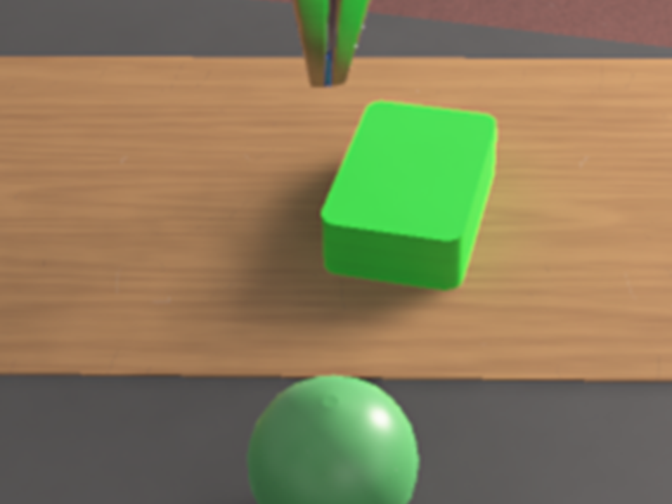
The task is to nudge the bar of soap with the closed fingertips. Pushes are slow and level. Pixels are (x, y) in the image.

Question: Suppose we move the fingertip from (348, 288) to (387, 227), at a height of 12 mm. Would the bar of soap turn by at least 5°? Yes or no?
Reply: No
